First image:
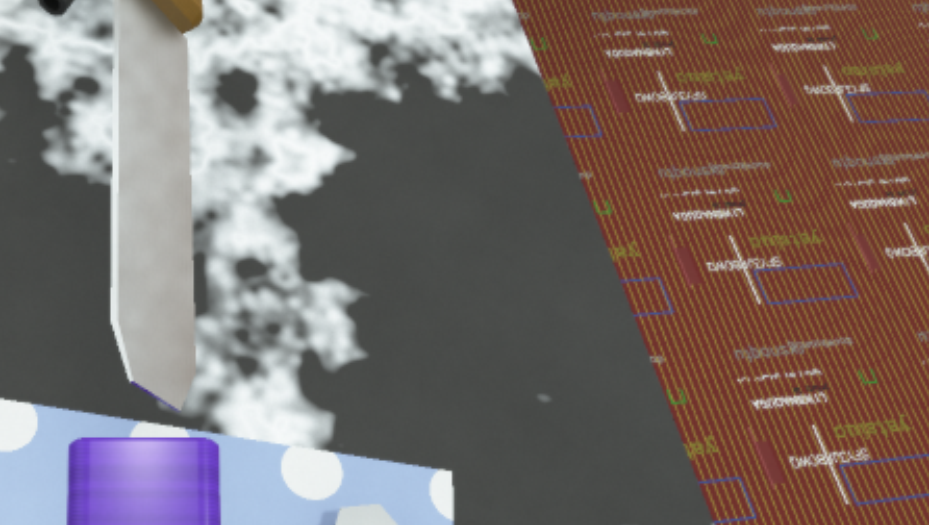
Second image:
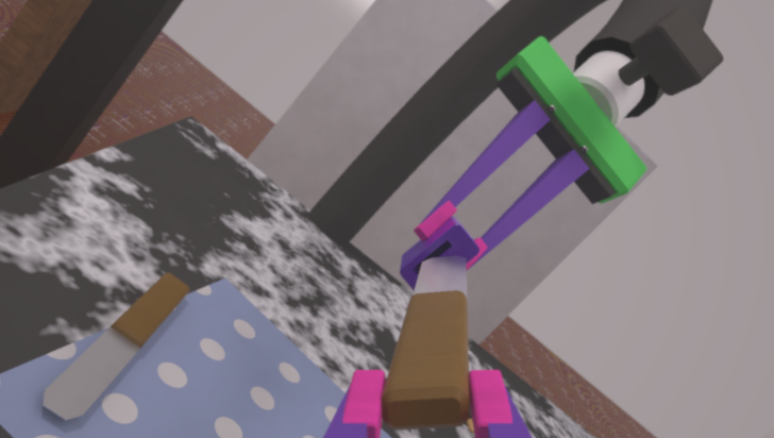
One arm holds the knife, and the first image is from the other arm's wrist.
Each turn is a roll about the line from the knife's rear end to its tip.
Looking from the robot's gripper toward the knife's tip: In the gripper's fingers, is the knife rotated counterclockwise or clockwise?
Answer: Counterclockwise
